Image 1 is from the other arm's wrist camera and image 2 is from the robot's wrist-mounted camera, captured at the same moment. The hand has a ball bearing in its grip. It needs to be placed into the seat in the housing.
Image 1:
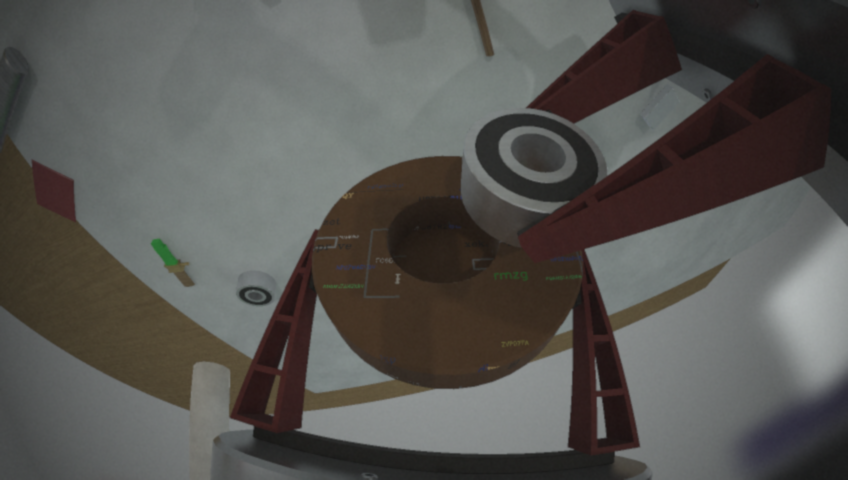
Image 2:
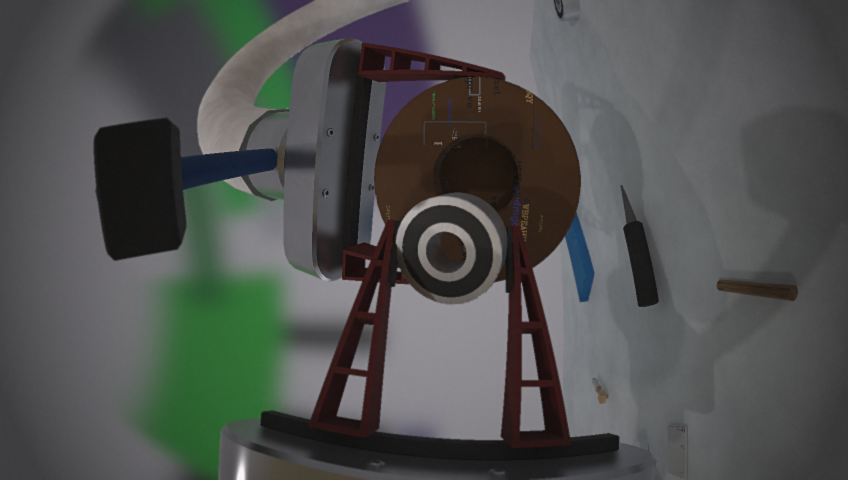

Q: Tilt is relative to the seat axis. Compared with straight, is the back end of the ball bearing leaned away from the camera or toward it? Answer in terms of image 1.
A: Toward the camera
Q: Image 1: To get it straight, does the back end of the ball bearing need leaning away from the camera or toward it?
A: Away from the camera
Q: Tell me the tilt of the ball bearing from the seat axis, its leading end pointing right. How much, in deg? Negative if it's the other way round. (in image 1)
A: -2
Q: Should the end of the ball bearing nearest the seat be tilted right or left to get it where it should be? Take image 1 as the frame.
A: right
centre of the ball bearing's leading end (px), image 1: (526, 191)
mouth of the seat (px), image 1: (443, 234)
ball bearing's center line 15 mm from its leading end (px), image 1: (537, 156)
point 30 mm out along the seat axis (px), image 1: (442, 167)
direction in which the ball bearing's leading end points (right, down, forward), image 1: [0.04, 0.52, 0.85]
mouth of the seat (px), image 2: (476, 178)
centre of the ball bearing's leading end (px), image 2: (458, 242)
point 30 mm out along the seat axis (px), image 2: (470, 180)
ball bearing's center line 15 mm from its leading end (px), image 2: (447, 251)
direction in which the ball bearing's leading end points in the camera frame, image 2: [0.37, -0.21, 0.91]
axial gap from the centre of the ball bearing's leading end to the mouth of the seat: 24 mm
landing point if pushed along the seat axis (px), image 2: (464, 231)
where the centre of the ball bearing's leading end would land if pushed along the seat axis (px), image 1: (514, 241)
